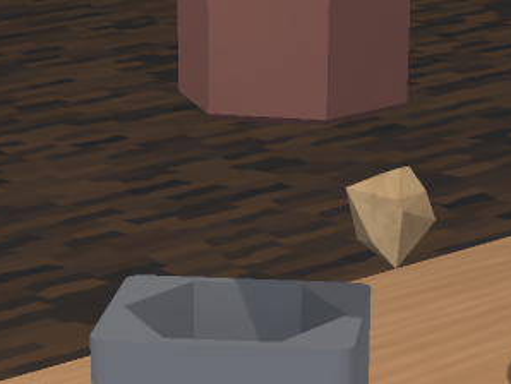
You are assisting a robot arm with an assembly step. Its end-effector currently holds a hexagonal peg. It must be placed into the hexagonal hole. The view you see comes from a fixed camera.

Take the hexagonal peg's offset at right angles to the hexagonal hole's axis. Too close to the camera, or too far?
Too close.

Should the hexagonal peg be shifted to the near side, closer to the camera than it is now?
No

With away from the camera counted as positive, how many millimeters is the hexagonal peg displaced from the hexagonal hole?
-1.6 mm

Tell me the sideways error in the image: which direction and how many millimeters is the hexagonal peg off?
Right, 9.7 mm

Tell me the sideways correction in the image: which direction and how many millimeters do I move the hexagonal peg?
Left, 9.7 mm
